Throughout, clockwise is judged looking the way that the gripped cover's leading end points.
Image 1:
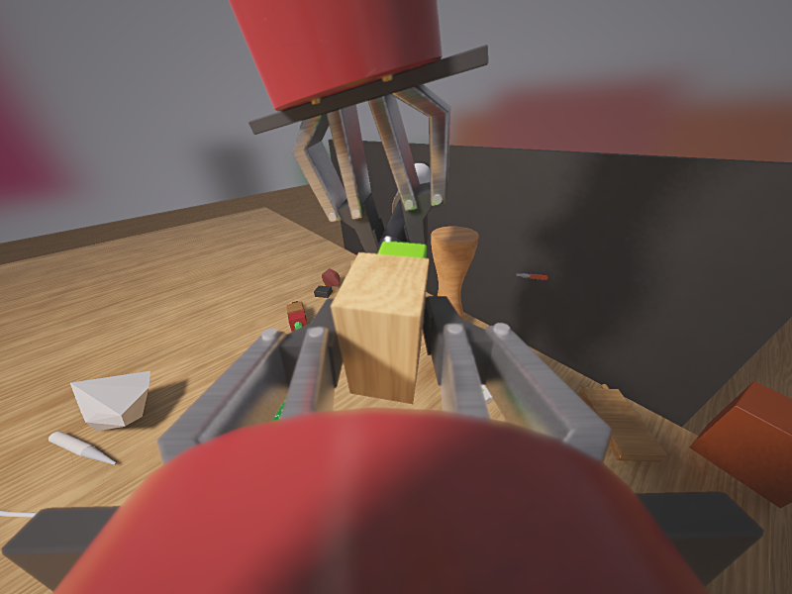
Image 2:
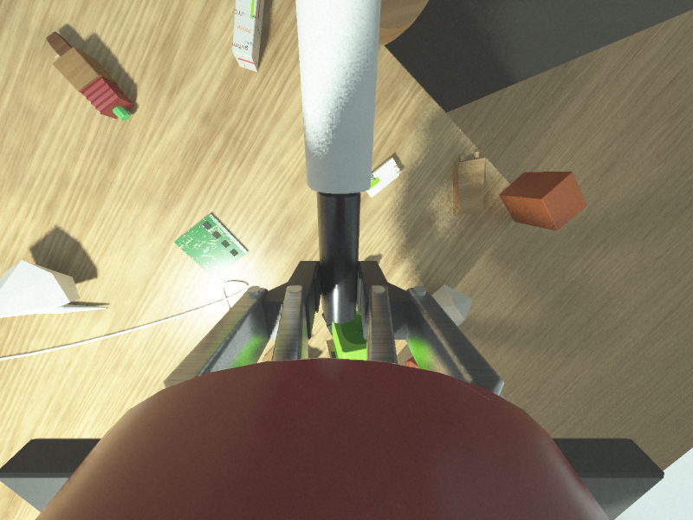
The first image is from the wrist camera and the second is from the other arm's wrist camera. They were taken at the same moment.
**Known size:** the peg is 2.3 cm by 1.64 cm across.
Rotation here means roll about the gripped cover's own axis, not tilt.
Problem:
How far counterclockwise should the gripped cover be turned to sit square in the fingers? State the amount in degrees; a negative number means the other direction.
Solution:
0
